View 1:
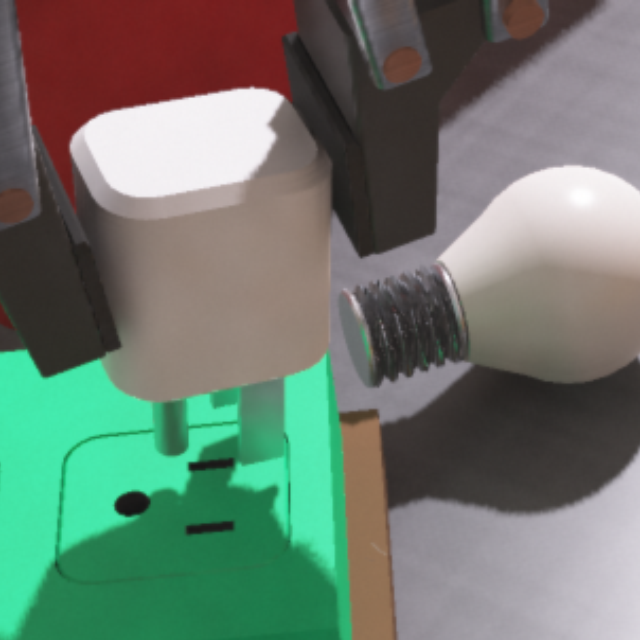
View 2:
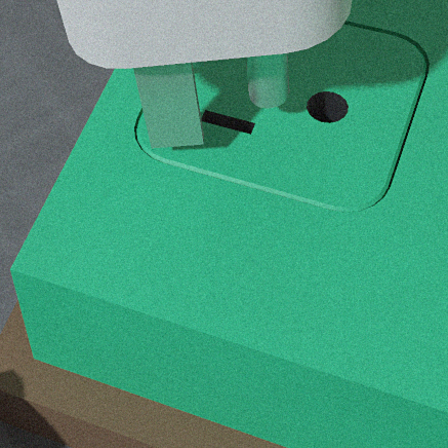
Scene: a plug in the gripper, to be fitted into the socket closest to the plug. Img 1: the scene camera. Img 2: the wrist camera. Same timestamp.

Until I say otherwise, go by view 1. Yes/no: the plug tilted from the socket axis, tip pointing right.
no
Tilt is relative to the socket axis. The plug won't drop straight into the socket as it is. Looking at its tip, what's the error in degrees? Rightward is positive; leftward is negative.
-8°
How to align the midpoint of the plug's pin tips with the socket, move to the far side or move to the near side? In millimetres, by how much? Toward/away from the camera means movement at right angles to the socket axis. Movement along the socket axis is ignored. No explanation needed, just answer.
near side, 6 mm
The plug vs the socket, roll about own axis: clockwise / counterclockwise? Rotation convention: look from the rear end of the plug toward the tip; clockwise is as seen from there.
counterclockwise
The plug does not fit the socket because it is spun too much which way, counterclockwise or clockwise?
counterclockwise
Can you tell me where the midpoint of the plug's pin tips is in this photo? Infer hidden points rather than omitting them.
(212, 438)
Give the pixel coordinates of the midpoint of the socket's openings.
(173, 499)
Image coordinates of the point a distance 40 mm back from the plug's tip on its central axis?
(202, 193)
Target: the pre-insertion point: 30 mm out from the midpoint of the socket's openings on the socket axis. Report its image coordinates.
(132, 328)
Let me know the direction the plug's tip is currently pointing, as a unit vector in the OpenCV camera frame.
[-0.05, 0.64, 0.77]
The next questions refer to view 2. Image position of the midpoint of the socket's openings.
(282, 95)
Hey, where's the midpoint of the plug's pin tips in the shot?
(220, 100)
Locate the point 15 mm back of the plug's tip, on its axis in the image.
(208, 7)
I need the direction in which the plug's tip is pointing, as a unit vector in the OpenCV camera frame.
[0.22, 0.53, 0.82]
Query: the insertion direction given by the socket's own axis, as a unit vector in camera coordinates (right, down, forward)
[0.09, 0.50, 0.86]
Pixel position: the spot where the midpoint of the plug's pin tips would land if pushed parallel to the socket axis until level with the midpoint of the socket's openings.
(219, 123)
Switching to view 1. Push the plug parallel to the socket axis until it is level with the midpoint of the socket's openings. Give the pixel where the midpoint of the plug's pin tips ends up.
(217, 461)
